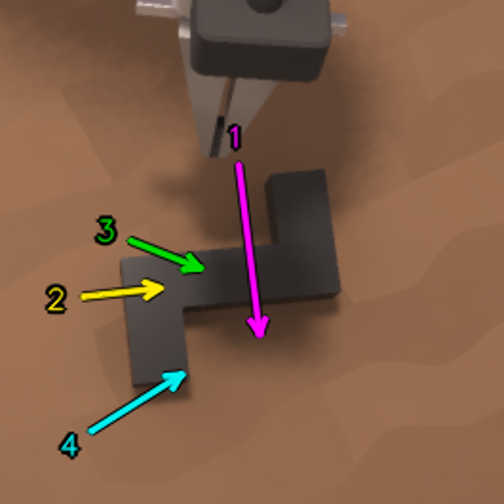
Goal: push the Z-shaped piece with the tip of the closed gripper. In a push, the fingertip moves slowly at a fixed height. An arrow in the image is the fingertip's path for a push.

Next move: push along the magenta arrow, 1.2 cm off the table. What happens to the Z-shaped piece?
It slides, and turns clockwise by about 35° (seen from above).
